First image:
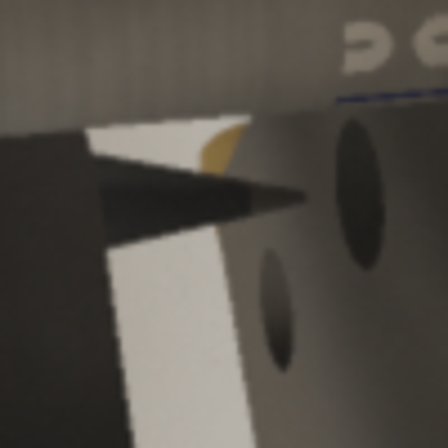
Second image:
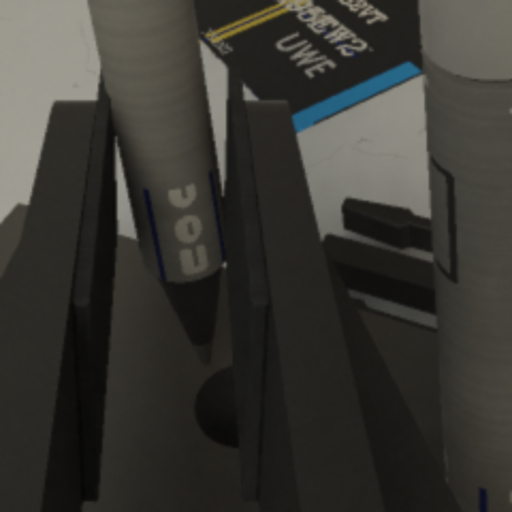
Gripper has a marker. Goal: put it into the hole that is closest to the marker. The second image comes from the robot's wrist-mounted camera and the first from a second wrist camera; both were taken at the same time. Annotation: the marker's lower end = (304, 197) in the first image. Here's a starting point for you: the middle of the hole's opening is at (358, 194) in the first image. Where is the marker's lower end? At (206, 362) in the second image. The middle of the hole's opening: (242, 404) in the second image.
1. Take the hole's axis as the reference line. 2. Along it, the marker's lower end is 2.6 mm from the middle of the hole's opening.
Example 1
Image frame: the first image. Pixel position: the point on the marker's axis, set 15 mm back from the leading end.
(129, 201)
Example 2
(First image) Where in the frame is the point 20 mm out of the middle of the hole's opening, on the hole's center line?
(114, 214)
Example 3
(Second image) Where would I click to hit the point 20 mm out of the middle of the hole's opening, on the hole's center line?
(219, 298)
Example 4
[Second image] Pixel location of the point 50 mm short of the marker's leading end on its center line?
(148, 42)
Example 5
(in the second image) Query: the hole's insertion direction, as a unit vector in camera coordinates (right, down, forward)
[0.17, 0.83, 0.53]
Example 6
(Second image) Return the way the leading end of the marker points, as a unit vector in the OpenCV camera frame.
[0.14, 0.87, 0.48]
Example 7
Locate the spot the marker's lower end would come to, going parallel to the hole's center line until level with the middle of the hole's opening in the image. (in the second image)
(209, 374)
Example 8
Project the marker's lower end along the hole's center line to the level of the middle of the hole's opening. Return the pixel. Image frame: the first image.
(335, 195)
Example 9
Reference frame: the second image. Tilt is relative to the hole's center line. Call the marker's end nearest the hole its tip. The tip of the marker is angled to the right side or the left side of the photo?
It is angled to the left side.
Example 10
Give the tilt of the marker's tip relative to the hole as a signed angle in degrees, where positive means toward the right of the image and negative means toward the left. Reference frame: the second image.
-2°
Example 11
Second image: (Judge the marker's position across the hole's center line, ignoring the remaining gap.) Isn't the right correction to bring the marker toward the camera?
Yes
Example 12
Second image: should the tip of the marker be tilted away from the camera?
yes
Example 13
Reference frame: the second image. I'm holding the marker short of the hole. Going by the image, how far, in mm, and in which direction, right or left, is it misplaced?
3.4 mm, left
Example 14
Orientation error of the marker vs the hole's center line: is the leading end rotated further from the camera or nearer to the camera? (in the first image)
Nearer
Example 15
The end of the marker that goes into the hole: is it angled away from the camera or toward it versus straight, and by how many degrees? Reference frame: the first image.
Toward the camera, 2°
